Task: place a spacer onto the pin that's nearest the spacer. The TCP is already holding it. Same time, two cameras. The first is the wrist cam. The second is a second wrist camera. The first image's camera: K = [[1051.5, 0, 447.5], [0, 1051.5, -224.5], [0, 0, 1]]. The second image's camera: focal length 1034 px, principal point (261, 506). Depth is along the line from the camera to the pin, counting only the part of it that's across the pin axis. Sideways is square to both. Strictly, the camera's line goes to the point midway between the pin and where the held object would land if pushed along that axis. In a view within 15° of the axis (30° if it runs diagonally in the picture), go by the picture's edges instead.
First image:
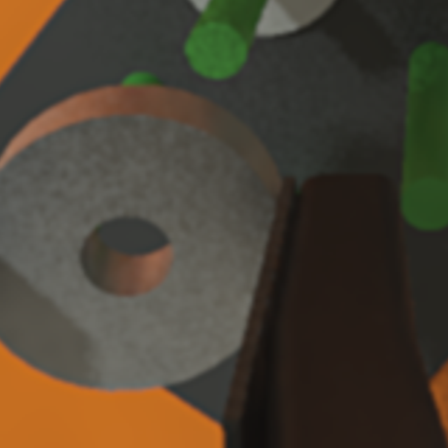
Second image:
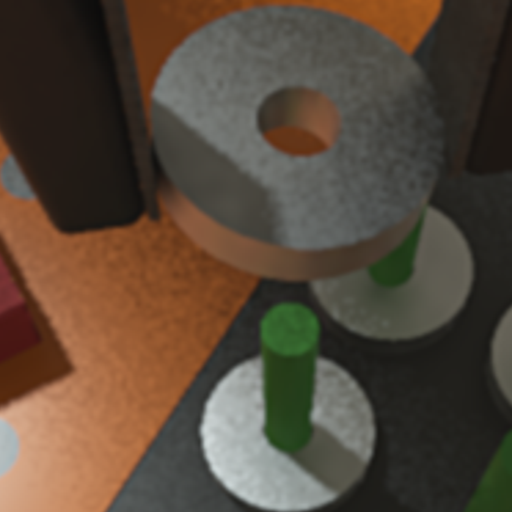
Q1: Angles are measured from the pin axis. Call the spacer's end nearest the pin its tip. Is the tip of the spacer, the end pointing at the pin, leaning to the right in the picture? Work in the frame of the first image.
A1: No
